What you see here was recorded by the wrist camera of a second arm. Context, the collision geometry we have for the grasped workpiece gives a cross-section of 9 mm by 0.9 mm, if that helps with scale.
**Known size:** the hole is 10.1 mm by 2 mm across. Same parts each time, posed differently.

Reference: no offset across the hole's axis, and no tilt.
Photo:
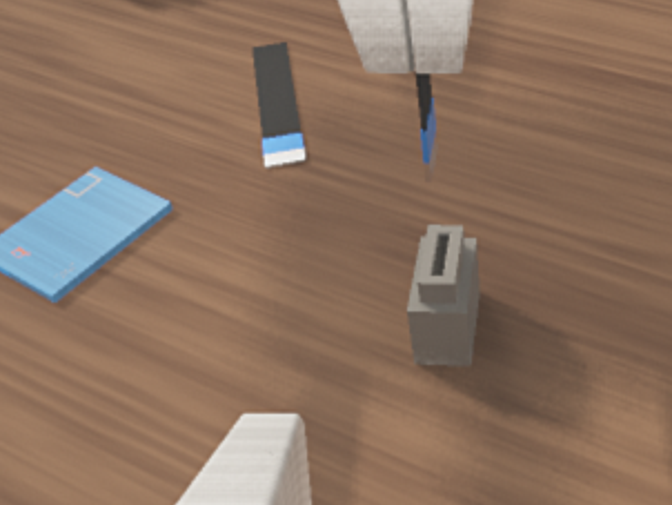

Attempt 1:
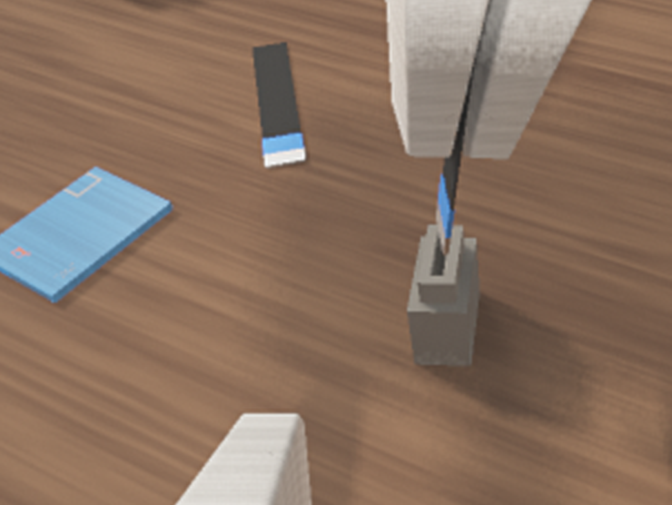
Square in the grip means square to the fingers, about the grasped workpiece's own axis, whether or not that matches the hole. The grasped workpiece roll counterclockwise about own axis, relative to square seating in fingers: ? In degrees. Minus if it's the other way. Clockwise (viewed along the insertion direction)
-2

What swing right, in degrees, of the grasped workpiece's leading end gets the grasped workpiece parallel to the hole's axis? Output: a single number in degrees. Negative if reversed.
9

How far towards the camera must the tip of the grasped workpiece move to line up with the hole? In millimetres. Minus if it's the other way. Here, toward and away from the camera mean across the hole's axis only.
-2.0

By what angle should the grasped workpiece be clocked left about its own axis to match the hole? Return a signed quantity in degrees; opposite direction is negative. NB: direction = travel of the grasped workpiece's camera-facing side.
15
